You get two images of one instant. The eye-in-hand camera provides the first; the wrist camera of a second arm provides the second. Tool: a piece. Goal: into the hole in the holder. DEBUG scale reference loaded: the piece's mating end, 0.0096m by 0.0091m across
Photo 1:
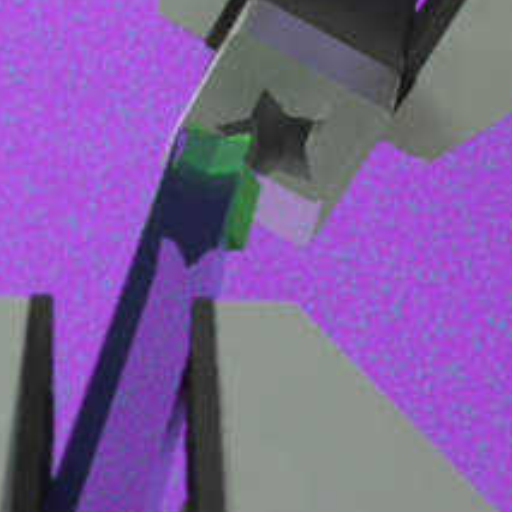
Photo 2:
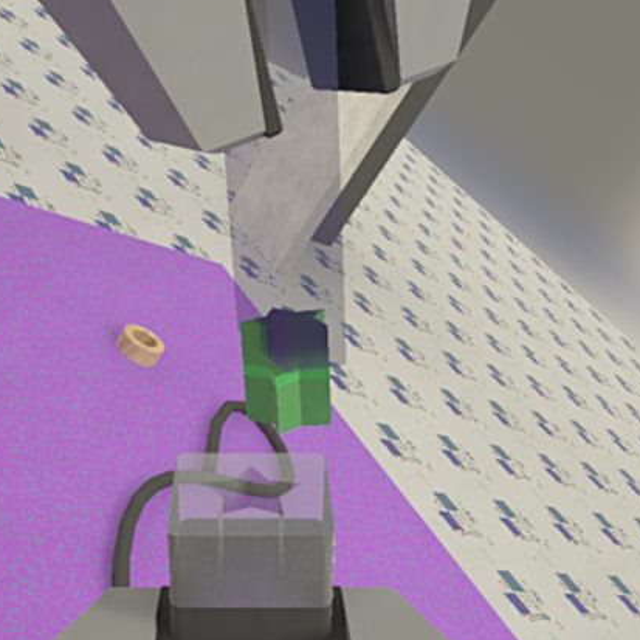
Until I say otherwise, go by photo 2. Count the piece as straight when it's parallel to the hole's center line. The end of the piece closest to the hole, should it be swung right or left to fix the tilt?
It should be swung left.
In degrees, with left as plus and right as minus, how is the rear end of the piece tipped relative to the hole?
+3.9°
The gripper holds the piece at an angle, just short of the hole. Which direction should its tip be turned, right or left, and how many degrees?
Left, 3.9 degrees
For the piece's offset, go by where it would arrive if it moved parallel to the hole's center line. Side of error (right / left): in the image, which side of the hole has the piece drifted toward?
Right
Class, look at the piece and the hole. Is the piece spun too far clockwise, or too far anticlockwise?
anticlockwise
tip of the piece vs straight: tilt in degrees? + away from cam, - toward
-4.3°
